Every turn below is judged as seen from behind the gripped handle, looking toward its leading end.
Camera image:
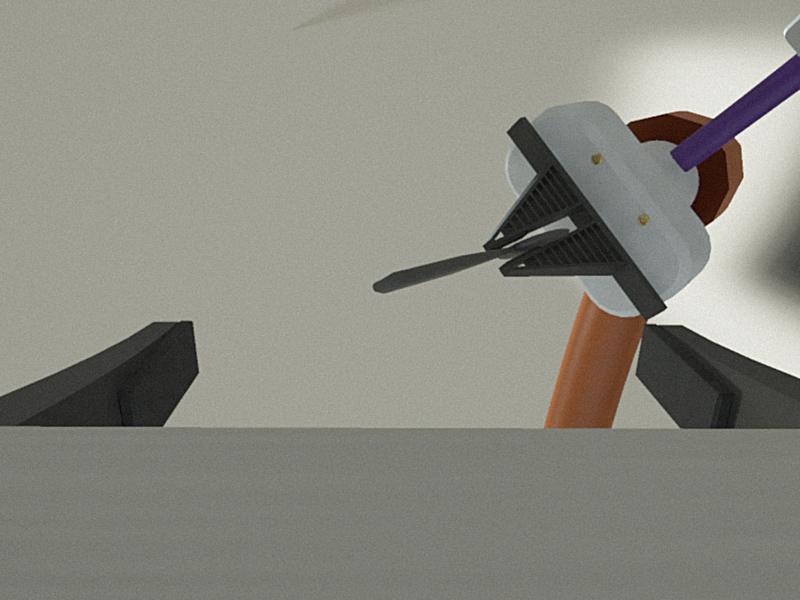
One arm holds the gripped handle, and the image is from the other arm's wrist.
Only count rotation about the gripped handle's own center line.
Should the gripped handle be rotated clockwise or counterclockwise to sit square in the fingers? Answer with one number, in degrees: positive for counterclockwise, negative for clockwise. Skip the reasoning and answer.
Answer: -11.9

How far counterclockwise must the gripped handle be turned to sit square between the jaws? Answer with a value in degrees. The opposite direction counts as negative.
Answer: -11.9
